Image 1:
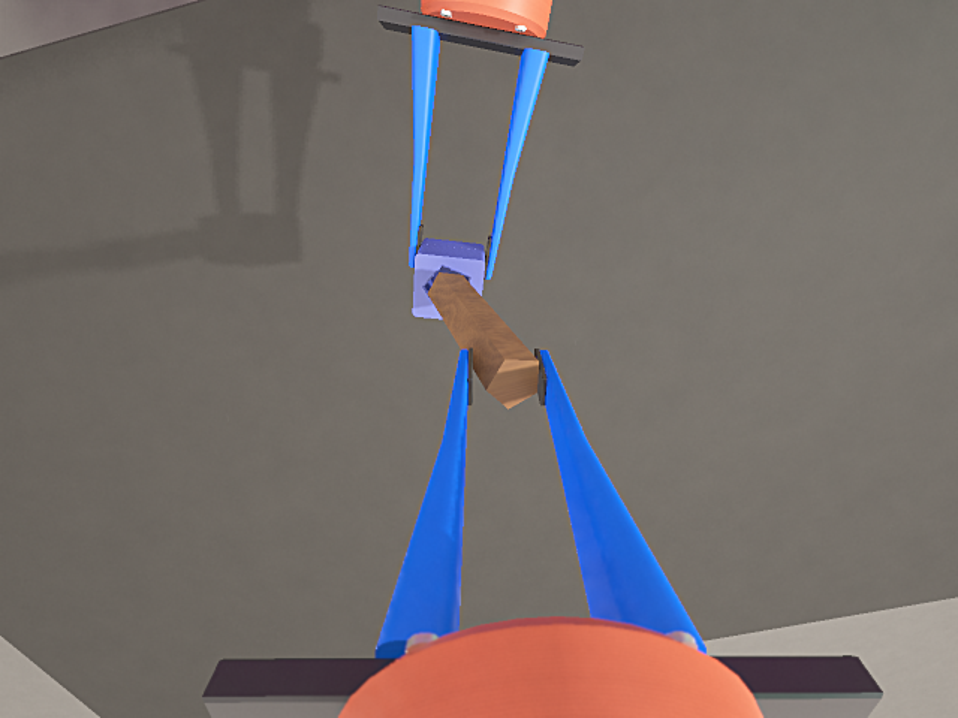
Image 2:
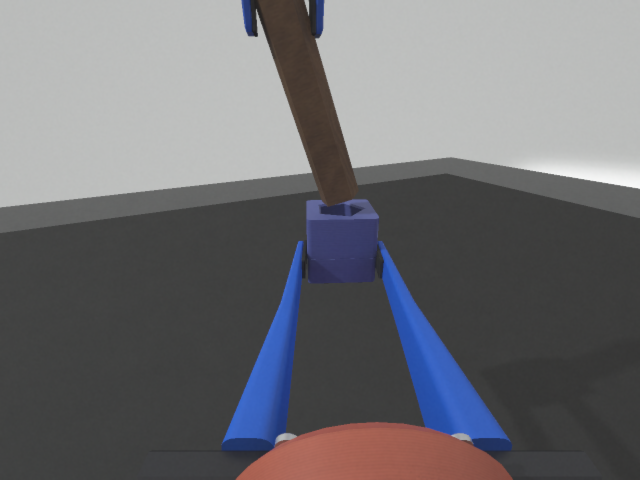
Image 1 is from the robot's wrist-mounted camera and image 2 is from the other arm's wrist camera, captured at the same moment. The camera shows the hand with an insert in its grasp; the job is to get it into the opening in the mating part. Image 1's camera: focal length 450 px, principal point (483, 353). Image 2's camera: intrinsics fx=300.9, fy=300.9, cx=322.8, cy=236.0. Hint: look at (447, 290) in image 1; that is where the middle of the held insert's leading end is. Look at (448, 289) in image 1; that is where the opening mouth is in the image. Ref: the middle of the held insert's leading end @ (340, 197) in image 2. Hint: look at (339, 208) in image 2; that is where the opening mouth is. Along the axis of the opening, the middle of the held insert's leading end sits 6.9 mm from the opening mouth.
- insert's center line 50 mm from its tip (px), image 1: (475, 327)
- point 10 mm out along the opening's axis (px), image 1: (446, 295)
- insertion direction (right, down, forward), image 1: [-0.01, -0.45, 0.89]
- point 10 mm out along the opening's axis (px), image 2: (340, 191)
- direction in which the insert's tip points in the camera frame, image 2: [0.31, 0.87, 0.38]
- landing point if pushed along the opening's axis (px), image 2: (340, 209)
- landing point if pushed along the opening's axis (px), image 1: (448, 285)

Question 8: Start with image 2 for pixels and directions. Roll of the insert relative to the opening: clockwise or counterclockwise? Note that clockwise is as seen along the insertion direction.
counterclockwise

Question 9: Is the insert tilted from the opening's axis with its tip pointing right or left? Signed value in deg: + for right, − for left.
18

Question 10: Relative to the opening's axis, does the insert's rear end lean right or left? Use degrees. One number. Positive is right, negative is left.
-18

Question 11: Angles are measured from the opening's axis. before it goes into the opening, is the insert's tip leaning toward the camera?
no

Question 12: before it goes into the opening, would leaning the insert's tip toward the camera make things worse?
no

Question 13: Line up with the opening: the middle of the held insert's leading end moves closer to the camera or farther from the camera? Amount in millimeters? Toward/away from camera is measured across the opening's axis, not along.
farther, 2 mm

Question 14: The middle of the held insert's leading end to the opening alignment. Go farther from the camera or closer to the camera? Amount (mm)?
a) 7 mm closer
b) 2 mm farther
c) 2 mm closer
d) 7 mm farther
b

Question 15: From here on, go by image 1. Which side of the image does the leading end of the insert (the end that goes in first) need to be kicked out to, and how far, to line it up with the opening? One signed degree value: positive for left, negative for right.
-18°
